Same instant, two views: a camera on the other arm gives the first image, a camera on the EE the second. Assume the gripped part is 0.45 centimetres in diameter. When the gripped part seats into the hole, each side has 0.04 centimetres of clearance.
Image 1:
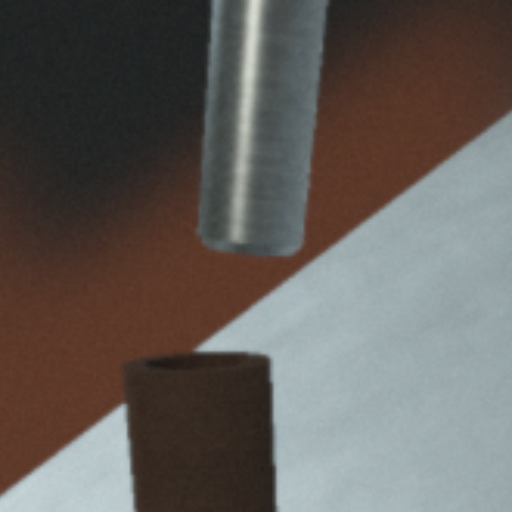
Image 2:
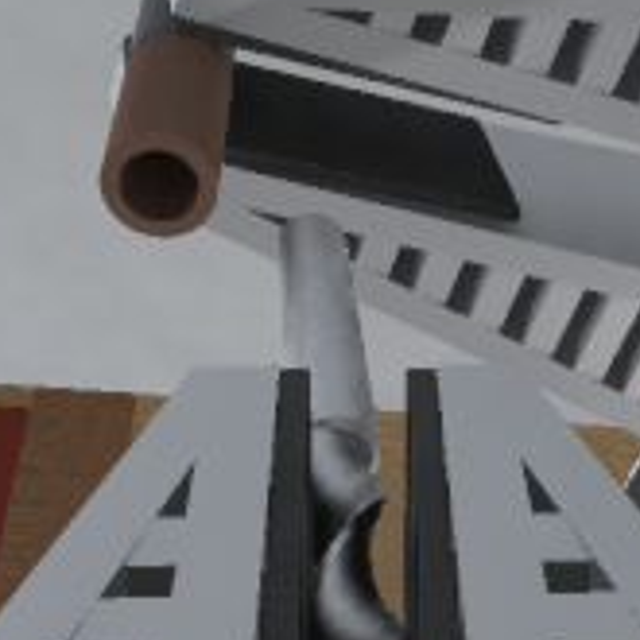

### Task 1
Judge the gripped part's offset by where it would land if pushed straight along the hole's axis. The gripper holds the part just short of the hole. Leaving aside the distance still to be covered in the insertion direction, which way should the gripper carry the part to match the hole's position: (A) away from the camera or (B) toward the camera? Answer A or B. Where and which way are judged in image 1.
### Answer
A
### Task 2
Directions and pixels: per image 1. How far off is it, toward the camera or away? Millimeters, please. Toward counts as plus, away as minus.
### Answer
+9.7 mm
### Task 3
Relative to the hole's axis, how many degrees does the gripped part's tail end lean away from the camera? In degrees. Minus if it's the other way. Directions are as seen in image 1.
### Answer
-1
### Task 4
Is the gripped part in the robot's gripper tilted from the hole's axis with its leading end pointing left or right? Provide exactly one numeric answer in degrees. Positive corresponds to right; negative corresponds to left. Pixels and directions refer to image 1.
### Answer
-8
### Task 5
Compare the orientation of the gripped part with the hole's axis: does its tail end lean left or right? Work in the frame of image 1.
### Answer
right
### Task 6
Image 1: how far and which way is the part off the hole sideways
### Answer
2.7 mm right
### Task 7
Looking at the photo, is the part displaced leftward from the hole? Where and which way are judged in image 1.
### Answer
No
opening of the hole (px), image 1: x=196, y=361
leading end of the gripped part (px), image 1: x=248, y=251
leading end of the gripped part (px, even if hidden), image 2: x=311, y=242
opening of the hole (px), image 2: x=159, y=186
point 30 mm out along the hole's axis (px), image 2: x=105, y=481
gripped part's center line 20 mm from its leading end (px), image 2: x=330, y=402
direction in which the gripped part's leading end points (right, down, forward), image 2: [-0.11, -0.56, 0.82]
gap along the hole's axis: 5.8 mm
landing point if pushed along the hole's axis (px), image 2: x=312, y=196
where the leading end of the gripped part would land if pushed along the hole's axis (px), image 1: x=254, y=389
